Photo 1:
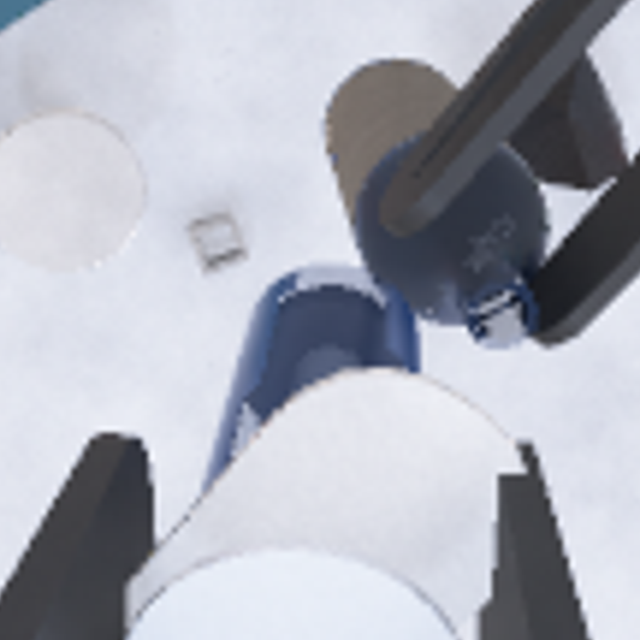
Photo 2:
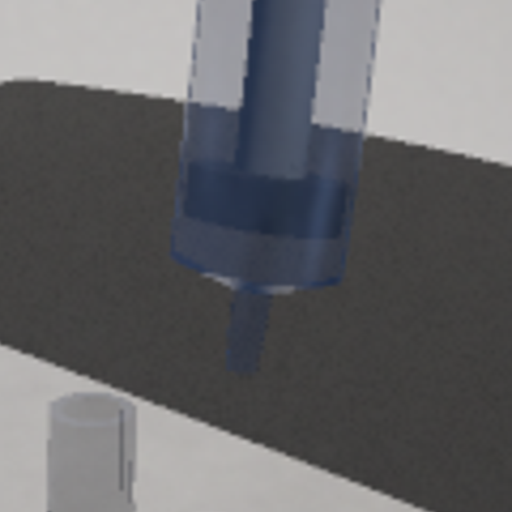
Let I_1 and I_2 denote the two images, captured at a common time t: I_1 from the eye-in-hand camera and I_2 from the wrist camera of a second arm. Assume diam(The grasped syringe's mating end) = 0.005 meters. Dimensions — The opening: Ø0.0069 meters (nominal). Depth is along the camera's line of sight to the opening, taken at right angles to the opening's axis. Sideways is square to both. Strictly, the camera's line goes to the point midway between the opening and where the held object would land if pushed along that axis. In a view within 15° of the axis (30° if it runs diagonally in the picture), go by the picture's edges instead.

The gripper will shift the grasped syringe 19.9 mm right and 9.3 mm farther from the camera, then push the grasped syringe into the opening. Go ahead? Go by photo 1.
No. Swing the grasped syringe's back end 6 degrees right and 3 degrees farther from the camera, pivoting on its tip. Then make that move, and slide it straight in.
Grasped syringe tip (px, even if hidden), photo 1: [336, 310]
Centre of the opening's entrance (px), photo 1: [502, 315]
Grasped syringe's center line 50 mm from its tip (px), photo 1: [317, 481]
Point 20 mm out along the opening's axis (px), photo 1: [533, 372]
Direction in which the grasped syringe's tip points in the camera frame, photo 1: [0.08, -0.33, 0.94]
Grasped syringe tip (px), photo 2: [241, 368]
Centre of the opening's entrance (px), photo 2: [91, 408]
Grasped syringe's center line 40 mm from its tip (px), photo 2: [284, 44]
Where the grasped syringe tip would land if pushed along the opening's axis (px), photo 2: [241, 371]
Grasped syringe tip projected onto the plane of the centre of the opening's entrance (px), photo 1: [336, 309]
